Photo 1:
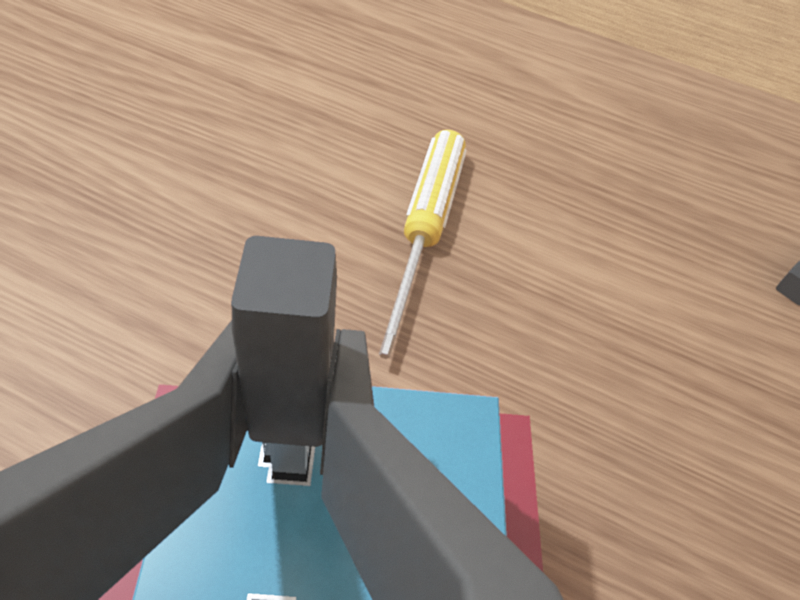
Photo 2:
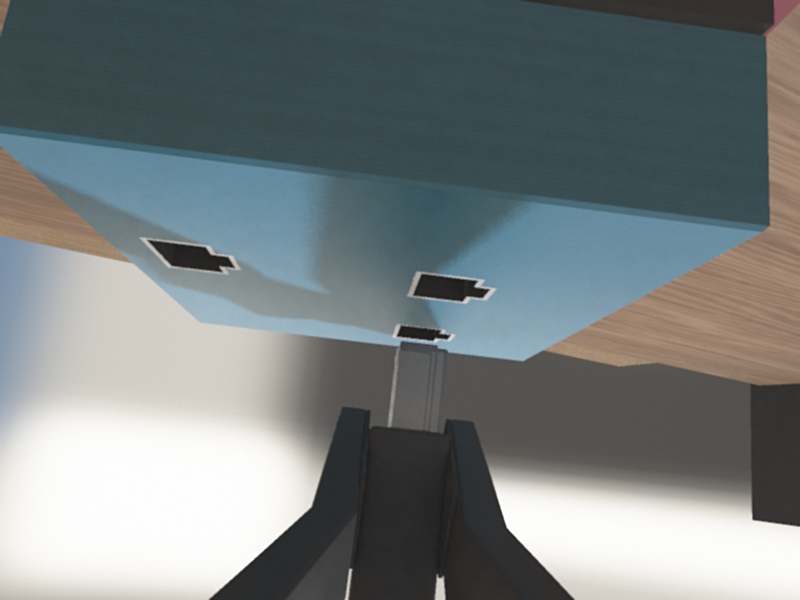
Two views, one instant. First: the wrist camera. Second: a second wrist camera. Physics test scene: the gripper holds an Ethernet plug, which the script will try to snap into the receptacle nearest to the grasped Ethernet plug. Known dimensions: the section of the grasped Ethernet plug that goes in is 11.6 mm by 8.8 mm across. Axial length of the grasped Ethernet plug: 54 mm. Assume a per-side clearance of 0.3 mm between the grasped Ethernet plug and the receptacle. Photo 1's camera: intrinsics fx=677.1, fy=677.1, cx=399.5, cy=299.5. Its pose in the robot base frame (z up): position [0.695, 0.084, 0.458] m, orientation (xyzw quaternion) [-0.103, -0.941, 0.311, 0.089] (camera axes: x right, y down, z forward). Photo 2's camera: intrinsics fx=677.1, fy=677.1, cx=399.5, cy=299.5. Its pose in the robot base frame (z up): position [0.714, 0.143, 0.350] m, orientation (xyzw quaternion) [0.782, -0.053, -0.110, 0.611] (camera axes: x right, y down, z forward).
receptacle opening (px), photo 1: (293, 452)
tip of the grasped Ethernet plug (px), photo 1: (292, 445)
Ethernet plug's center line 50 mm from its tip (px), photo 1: (286, 294)
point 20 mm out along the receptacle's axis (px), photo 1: (290, 405)
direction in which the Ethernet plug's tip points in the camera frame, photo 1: [-0.11, 0.61, 0.79]
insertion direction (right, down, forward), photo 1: [-0.10, 0.60, 0.79]
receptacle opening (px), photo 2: (417, 333)
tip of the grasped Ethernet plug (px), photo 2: (416, 347)
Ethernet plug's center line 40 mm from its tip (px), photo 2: (391, 580)
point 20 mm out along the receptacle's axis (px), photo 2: (406, 444)
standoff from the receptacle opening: 2.6 mm
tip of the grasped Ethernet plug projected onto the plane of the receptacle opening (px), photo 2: (417, 333)
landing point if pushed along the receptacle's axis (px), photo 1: (293, 451)

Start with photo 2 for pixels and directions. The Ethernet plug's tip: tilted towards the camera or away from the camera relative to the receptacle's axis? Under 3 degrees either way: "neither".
neither

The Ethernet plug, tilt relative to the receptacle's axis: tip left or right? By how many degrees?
0 degrees

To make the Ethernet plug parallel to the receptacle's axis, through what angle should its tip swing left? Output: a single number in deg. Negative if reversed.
0

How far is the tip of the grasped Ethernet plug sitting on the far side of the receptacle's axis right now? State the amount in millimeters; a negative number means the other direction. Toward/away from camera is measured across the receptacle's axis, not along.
0.2

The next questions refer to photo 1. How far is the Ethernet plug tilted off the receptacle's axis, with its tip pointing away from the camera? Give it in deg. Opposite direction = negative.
0
